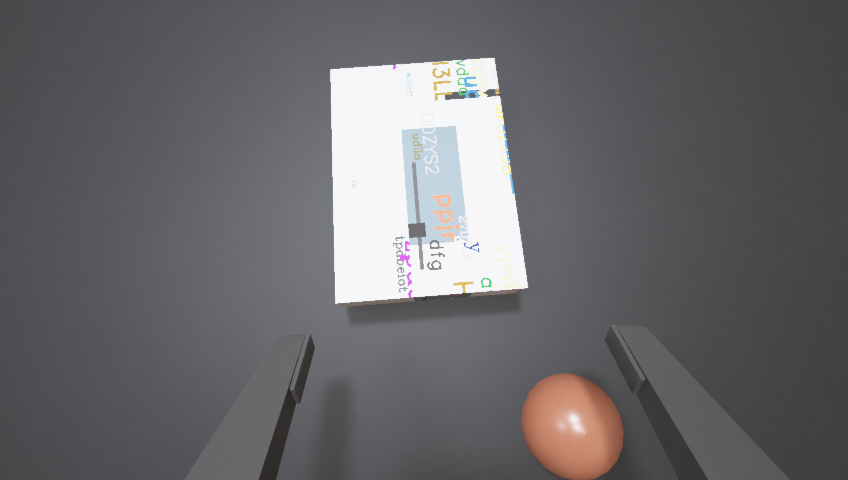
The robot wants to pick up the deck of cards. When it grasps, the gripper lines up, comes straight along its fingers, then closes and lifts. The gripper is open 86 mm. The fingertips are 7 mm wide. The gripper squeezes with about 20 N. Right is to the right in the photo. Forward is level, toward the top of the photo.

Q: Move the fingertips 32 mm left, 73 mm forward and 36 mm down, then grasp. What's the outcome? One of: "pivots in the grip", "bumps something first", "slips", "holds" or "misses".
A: bumps something first

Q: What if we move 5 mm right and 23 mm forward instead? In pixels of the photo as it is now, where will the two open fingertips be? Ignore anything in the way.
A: (333, 264) and (613, 256)
